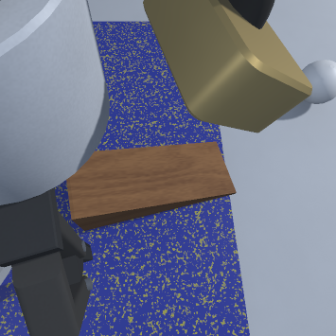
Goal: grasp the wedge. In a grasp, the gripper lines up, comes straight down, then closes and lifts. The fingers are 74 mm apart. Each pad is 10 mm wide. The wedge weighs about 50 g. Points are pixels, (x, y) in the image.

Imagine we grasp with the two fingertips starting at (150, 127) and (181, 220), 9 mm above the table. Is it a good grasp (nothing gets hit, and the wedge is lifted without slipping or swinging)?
Yes
